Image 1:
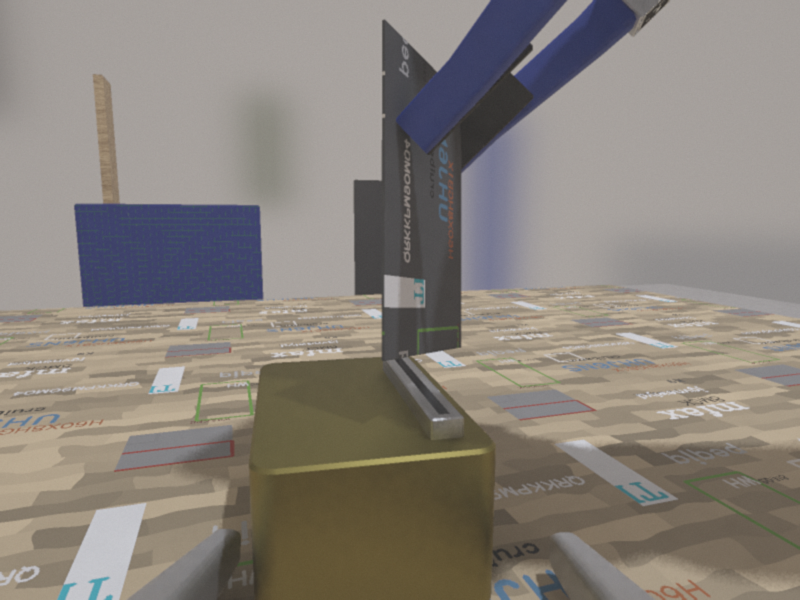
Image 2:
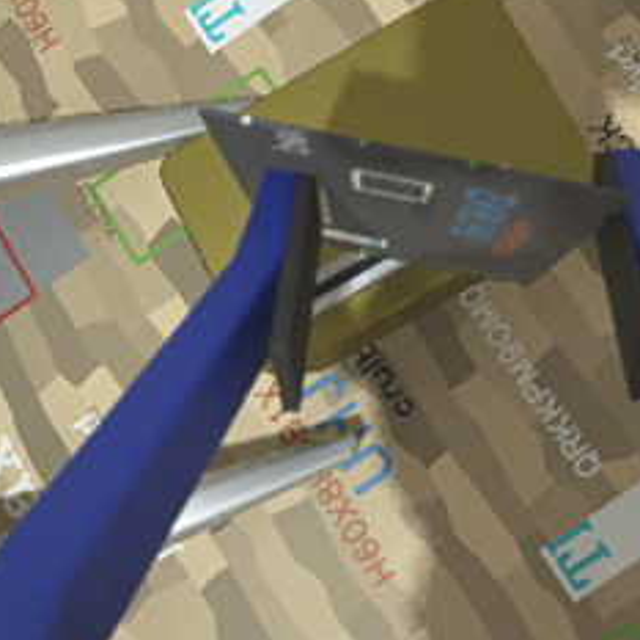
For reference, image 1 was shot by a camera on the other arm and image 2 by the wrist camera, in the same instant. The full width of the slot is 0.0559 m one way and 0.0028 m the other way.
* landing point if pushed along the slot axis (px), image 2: (403, 262)
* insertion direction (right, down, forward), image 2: [0.13, 0.13, 0.98]

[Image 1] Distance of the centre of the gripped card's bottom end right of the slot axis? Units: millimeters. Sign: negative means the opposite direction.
3.3

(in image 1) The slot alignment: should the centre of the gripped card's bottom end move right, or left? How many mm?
3.3 mm left

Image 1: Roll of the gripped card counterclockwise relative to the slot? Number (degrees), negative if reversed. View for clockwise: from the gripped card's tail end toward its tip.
-39.9
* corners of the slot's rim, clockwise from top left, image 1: (391, 356), (399, 355), (450, 413), (439, 414)
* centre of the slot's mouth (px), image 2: (390, 249)
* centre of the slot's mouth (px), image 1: (415, 380)

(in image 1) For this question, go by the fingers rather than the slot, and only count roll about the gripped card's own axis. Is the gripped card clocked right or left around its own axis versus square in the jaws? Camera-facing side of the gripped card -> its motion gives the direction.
left
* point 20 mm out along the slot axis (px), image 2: (375, 238)
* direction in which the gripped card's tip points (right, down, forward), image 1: [0.00, 1.00, -0.02]

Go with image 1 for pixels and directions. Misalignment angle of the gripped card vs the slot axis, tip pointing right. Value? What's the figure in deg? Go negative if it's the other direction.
0.5
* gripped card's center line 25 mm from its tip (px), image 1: (427, 268)

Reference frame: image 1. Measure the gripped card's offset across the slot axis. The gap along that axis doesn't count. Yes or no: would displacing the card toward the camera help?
Yes
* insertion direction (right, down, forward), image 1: [0.00, 0.99, 0.15]
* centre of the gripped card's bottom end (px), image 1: (427, 353)
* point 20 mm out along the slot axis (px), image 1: (416, 312)

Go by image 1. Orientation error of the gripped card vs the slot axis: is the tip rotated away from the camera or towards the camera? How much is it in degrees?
9.9 degrees towards

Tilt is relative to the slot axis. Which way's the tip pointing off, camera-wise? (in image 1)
Toward the camera.
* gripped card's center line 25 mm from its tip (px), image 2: (401, 238)
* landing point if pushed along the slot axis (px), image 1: (427, 378)
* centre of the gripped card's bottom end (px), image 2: (398, 258)

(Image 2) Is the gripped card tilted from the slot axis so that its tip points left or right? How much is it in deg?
9.5 degrees left

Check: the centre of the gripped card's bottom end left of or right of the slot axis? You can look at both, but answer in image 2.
right
